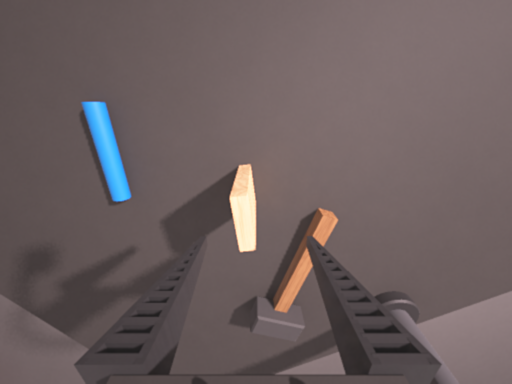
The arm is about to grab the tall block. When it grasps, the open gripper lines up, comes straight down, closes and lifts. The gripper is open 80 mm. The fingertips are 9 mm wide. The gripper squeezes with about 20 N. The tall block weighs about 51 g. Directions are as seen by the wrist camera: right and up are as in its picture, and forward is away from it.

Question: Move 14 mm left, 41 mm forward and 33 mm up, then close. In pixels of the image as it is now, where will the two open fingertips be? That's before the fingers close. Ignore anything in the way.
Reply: [203, 198] and [282, 197]

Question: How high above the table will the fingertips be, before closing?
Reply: 72 mm

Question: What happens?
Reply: It's held firmly, and lifts cleanly.
